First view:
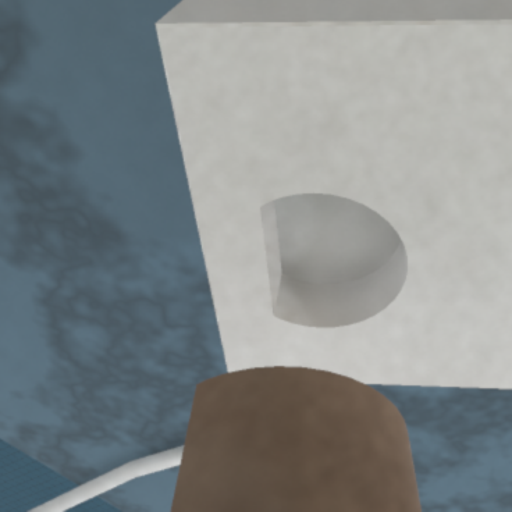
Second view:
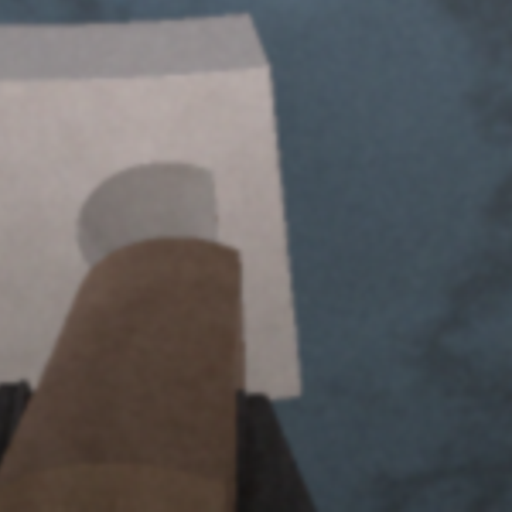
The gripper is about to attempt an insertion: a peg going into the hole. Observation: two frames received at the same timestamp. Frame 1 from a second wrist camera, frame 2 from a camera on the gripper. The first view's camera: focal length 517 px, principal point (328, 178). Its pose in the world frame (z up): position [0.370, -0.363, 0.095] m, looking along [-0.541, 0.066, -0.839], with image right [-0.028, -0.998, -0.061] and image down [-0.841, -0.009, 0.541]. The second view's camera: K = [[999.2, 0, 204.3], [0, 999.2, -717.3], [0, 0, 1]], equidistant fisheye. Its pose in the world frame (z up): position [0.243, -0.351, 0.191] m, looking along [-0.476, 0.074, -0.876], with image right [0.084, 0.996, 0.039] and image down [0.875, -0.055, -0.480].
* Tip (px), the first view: (281, 447)
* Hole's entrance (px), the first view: (317, 266)
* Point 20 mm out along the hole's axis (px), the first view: (304, 383)
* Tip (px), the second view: (181, 317)
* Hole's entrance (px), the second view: (167, 234)
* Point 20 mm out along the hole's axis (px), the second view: (167, 291)
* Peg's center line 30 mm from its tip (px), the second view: (157, 445)
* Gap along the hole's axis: 27.8 mm
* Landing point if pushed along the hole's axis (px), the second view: (178, 234)
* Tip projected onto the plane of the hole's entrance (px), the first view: (307, 265)
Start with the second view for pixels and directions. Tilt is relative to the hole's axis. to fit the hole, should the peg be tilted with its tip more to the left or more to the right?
left
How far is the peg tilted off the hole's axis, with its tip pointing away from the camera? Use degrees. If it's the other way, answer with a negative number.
-0.4
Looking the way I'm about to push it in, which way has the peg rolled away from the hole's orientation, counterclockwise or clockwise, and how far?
Clockwise, 2.7°.
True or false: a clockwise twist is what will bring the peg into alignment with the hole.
False
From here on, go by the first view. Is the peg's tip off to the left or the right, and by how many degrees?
The left, 5.4°
